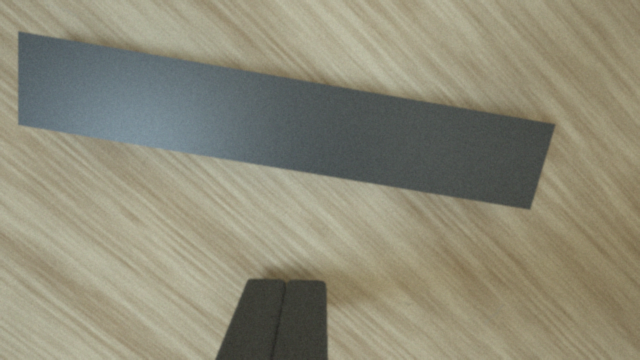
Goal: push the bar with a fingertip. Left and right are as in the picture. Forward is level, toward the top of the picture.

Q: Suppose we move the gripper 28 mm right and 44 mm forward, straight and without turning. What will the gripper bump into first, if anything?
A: The bar
